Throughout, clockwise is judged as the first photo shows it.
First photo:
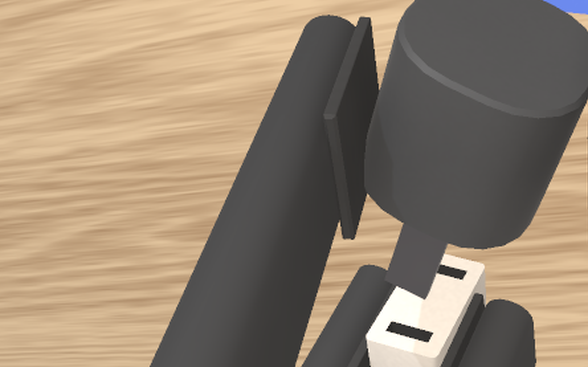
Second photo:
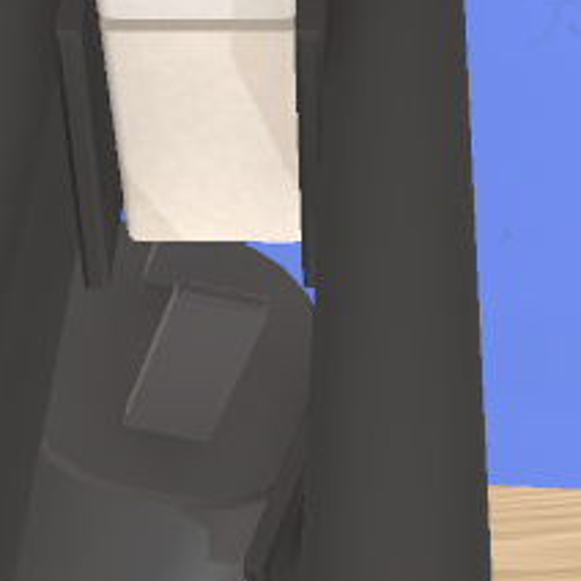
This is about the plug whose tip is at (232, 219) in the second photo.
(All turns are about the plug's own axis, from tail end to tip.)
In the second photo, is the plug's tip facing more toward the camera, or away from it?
toward

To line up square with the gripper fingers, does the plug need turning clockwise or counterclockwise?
counterclockwise
